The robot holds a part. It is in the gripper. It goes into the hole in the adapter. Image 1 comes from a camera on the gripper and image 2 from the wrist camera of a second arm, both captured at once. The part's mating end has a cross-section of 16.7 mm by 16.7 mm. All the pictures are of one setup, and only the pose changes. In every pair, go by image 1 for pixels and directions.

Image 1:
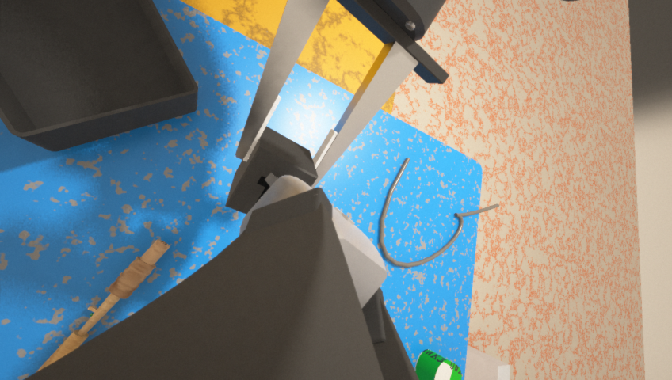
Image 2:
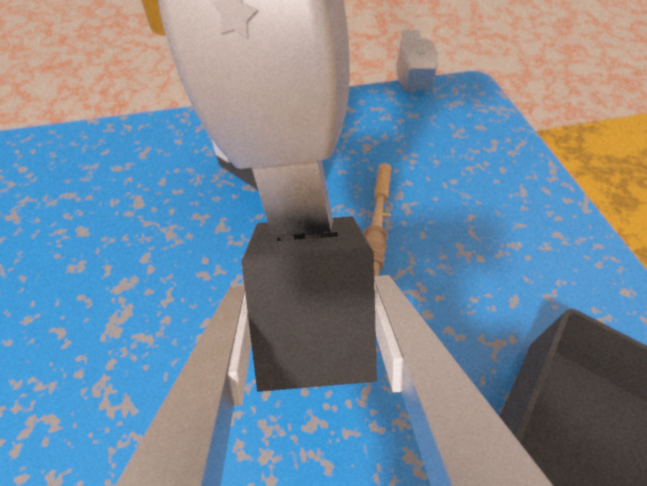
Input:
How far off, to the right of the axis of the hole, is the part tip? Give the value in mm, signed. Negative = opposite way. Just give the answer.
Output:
1.4
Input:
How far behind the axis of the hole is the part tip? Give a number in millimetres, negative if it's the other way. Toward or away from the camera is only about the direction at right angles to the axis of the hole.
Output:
-3.4
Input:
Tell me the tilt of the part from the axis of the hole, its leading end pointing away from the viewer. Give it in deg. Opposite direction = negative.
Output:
11

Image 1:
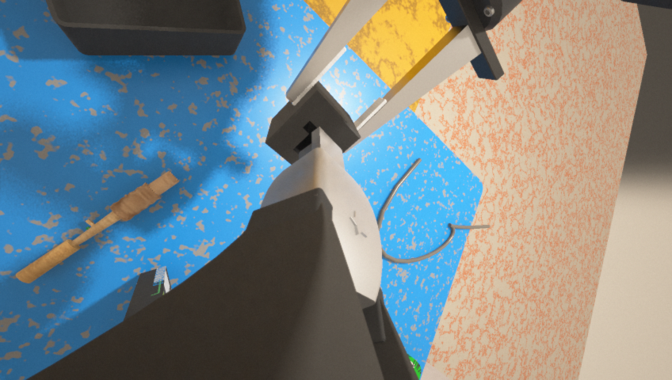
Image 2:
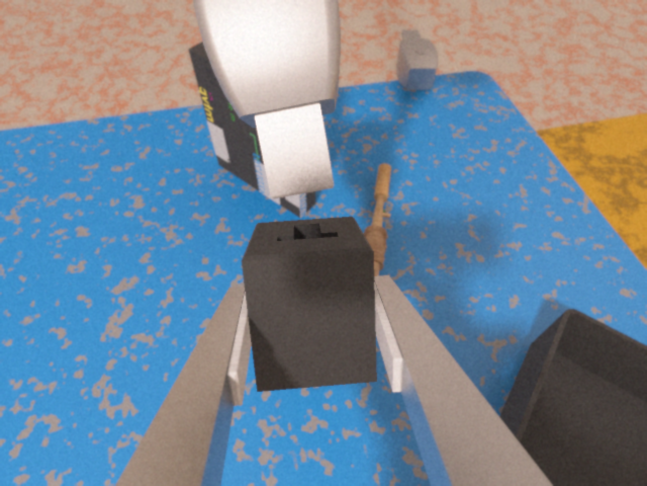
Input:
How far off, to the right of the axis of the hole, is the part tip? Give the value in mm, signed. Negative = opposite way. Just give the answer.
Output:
3.4
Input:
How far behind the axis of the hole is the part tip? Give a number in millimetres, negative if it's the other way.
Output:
-3.0
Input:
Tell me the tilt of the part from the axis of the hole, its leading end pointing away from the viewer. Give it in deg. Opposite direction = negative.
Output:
-11

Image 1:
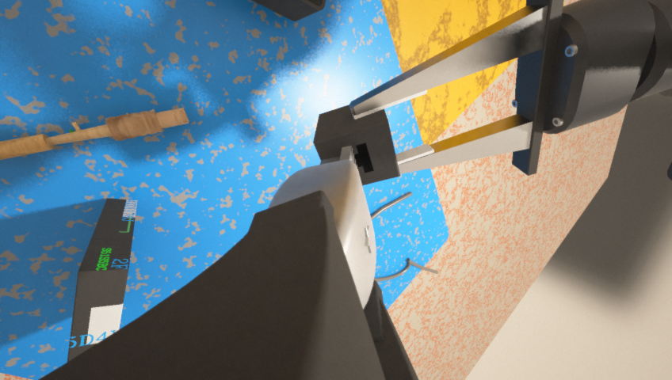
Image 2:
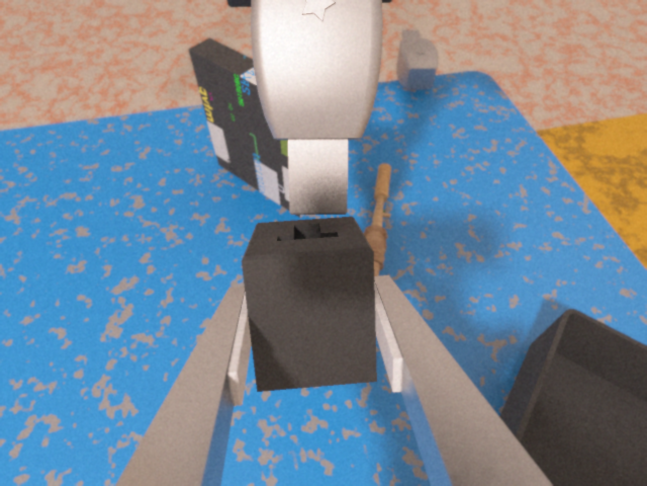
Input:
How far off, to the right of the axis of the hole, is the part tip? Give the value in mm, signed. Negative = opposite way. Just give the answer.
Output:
-7.3
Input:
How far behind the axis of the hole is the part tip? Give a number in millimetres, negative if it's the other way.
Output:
-2.0
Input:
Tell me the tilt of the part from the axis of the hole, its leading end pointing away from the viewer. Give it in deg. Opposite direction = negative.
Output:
2

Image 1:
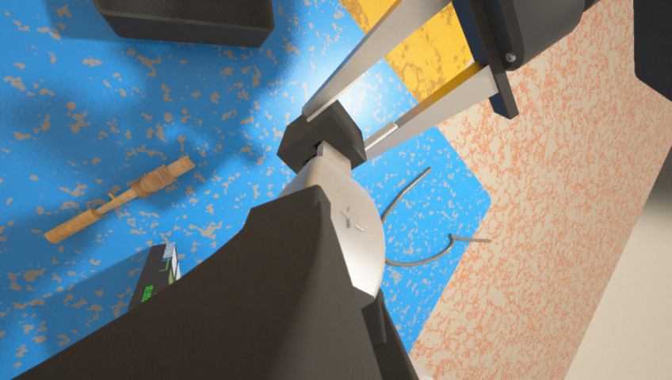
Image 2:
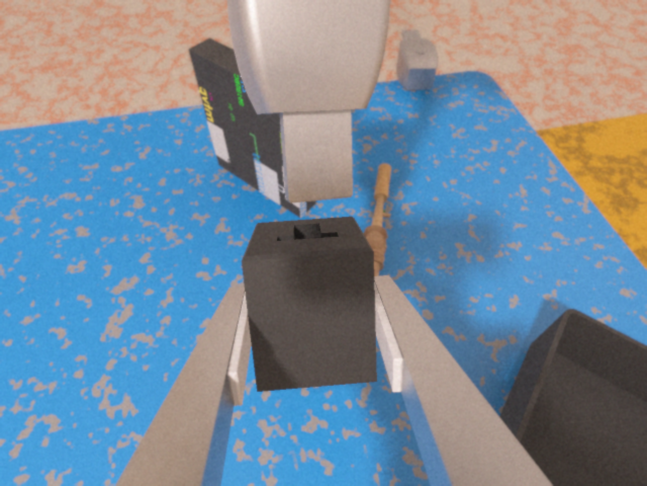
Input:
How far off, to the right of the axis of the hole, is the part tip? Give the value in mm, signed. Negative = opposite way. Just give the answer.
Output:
4.4
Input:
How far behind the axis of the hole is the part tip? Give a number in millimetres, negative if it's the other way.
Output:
-7.4
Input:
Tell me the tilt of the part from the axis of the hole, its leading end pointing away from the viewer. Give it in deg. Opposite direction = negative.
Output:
1

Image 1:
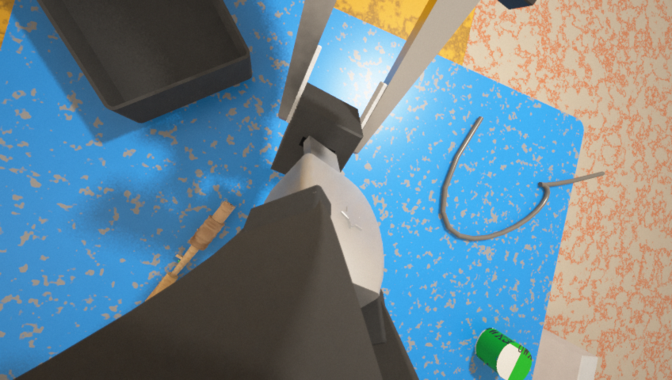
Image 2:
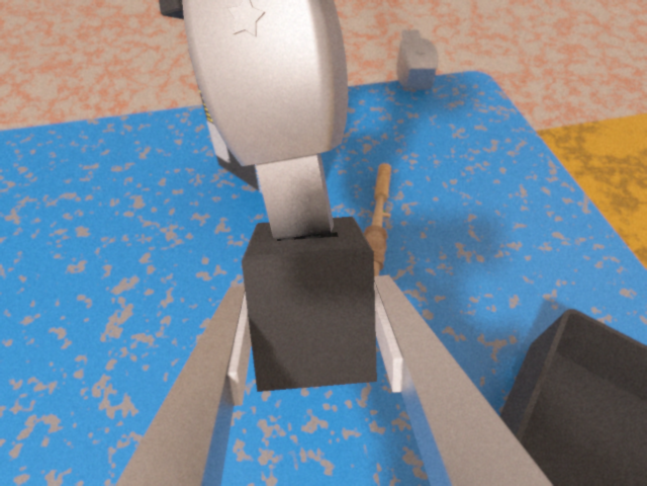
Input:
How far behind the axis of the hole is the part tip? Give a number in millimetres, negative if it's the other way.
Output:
-1.7
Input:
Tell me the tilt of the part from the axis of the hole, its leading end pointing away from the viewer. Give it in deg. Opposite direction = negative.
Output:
-2

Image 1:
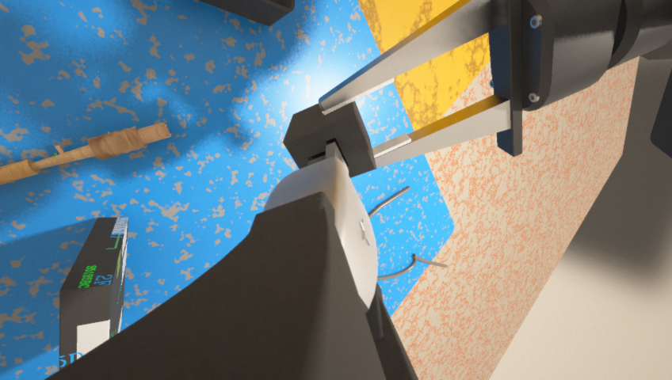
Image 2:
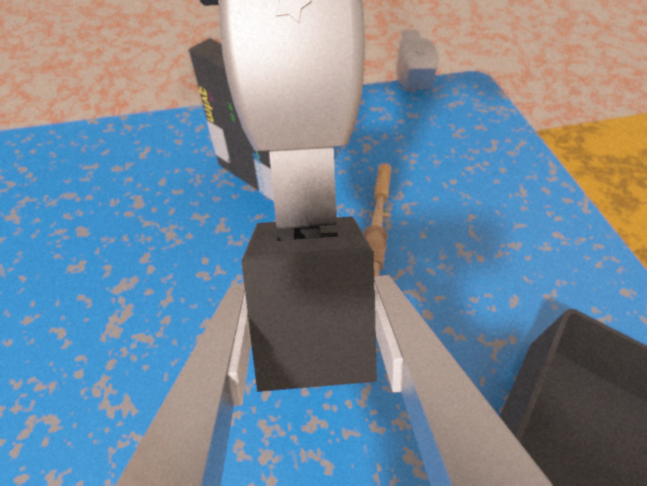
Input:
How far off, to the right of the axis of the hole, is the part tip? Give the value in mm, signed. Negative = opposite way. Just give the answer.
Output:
0.0
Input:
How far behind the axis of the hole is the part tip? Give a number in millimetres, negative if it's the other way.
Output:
0.0
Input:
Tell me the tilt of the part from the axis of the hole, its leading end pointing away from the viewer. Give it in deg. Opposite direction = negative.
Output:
0
